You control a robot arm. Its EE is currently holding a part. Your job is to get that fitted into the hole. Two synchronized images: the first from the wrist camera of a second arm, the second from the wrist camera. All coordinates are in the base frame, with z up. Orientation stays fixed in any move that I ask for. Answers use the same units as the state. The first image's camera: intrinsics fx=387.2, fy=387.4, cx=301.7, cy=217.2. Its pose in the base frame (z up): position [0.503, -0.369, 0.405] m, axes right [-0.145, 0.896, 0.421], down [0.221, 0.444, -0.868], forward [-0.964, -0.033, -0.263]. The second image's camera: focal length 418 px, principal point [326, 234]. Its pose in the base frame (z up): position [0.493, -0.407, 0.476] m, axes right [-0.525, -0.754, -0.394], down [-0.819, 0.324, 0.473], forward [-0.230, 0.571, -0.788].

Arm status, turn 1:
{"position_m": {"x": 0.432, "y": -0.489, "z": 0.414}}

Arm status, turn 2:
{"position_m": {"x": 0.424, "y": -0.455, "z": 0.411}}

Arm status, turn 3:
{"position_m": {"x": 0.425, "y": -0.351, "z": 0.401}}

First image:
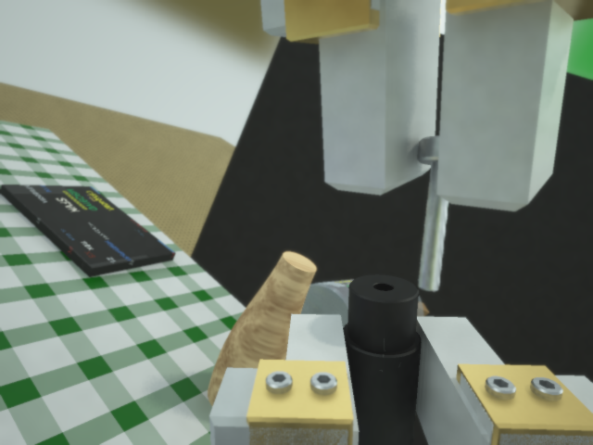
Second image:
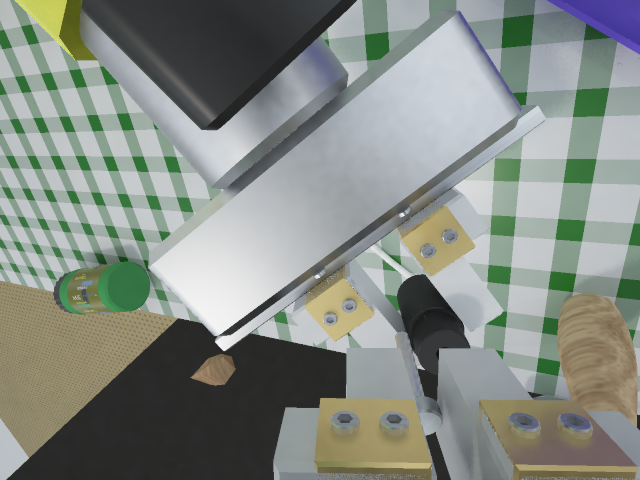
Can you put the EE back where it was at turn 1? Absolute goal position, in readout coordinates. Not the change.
{"x": 0.432, "y": -0.489, "z": 0.414}
